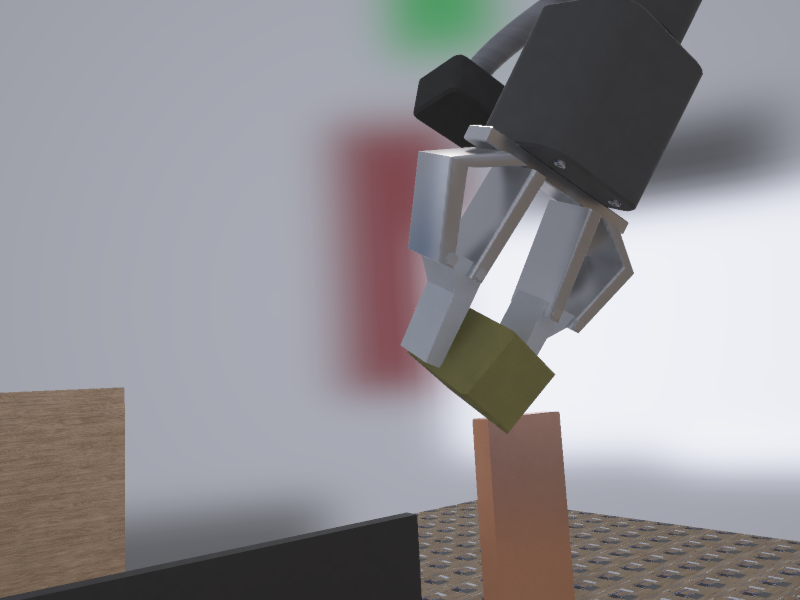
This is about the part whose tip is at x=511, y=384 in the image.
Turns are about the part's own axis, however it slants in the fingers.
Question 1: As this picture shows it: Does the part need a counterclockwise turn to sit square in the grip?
yes
